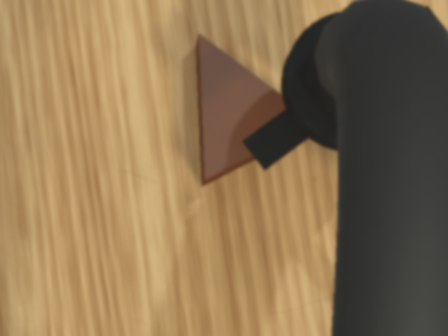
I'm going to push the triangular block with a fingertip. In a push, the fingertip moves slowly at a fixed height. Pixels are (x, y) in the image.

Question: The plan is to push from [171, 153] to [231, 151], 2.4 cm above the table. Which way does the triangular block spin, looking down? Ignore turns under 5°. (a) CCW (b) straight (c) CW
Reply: a
